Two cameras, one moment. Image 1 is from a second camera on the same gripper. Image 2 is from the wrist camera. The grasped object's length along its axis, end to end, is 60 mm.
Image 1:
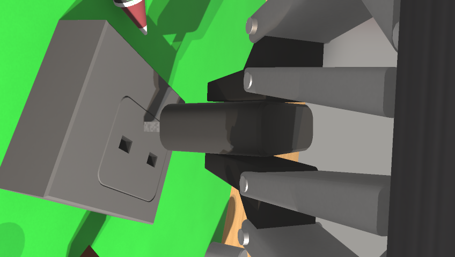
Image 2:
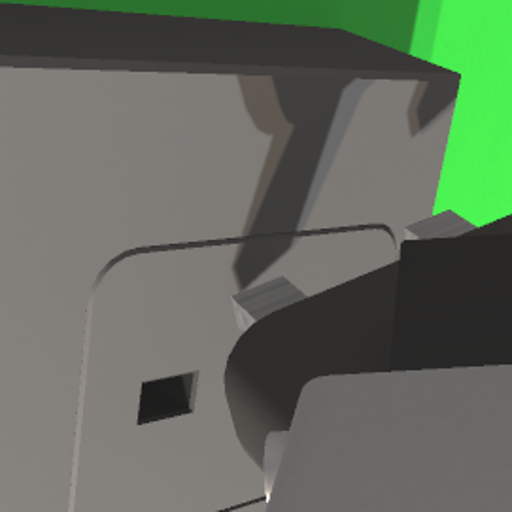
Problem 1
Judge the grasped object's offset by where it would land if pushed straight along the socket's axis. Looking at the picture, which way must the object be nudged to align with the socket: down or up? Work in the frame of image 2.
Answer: Down

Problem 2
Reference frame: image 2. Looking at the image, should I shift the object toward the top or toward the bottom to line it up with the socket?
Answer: Shift it toward the bottom of the image.

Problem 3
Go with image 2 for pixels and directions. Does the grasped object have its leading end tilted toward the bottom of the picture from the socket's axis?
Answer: no

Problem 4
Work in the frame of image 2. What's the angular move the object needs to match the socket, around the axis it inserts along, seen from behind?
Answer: 22.1 degrees clockwise

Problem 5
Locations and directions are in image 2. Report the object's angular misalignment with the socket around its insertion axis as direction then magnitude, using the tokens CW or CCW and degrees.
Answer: CCW 22.1

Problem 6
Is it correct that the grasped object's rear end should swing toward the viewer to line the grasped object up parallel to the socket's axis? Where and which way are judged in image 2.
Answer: no

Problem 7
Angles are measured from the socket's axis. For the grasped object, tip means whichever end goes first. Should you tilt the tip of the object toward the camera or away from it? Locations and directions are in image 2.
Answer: toward
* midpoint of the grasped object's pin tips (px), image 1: (166, 126)
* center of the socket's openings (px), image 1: (139, 152)
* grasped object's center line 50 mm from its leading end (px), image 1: (266, 127)
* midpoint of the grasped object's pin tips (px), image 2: (345, 264)
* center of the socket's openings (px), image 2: (247, 380)
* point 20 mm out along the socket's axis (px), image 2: (367, 455)
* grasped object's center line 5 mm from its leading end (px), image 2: (367, 281)
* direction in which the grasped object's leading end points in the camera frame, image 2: [-0.58, -0.47, 0.67]
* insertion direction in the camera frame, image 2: [-0.76, -0.42, 0.50]
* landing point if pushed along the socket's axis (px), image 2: (317, 250)
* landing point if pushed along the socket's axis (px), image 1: (157, 125)

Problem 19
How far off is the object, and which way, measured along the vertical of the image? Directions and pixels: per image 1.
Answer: 12.7 mm toward the top

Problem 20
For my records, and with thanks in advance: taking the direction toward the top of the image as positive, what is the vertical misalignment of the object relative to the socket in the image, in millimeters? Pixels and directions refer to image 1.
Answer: +12.7 mm
